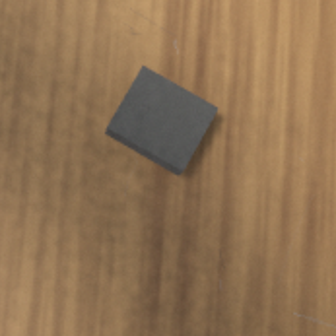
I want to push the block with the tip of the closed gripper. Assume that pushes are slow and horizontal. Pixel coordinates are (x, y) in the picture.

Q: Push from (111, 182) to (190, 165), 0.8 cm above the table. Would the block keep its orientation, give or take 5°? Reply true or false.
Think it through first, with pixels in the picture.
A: In the picture, it goes mostly right.
The center of mass is at (160, 121).
The push's line passes below the center of mass.
Pushing right, below the center of mass, turns it counterclockwise.
Answer: false
